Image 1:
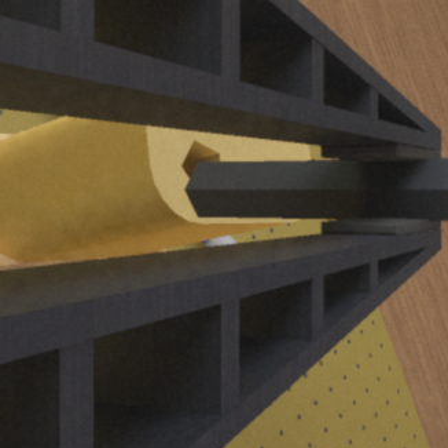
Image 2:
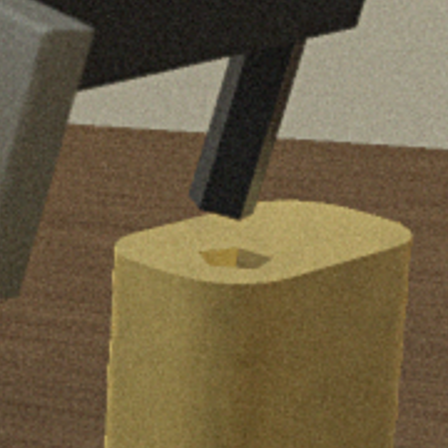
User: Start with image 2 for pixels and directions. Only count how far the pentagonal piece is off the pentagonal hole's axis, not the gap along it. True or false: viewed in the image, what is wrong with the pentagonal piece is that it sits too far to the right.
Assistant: False

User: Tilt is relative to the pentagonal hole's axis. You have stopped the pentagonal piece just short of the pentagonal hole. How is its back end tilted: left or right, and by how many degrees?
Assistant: Right, 12.8°

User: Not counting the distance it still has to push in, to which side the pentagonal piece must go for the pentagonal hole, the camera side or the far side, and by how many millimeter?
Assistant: To the far side, 13.2 mm.

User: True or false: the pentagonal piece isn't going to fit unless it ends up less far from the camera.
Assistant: False

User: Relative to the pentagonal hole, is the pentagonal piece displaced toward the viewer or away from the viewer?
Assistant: Toward the viewer
